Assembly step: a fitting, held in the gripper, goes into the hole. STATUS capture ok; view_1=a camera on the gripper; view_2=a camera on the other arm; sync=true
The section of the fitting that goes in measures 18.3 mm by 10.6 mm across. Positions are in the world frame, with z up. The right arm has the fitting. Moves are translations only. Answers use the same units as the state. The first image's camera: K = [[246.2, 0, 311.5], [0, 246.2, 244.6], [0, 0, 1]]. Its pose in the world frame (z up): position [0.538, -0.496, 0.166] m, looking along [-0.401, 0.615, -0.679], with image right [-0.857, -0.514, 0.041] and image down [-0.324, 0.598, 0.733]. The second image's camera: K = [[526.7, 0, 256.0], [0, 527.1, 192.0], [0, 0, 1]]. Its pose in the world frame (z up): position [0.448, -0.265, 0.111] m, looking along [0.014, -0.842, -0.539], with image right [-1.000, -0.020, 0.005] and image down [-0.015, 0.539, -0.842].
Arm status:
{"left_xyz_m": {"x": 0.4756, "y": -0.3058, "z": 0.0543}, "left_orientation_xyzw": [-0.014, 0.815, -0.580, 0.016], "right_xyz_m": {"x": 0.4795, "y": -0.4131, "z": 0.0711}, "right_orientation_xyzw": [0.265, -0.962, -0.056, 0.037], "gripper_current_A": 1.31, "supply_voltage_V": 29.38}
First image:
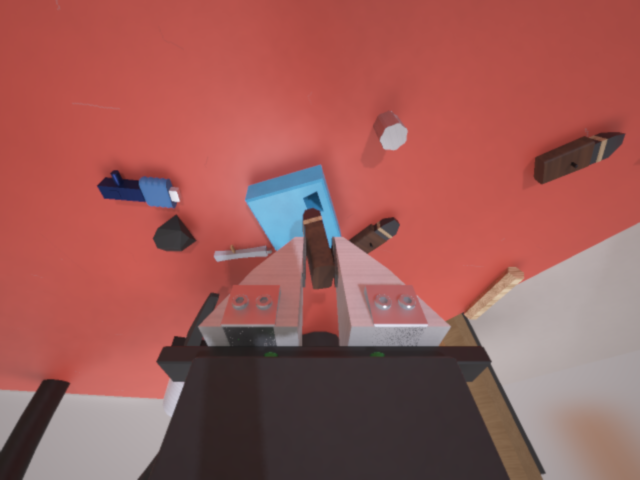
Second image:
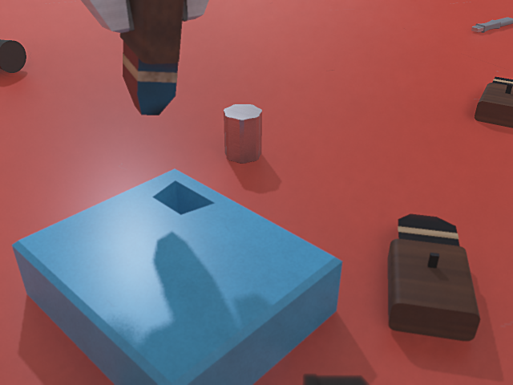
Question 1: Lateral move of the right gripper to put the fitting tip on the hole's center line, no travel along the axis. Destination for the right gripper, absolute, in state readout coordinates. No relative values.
{"x": 0.4696, "y": -0.4042, "z": 0.0711}
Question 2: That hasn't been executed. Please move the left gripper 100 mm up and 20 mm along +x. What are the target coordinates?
{"x": 0.4956, "y": -0.3058, "z": 0.1543}
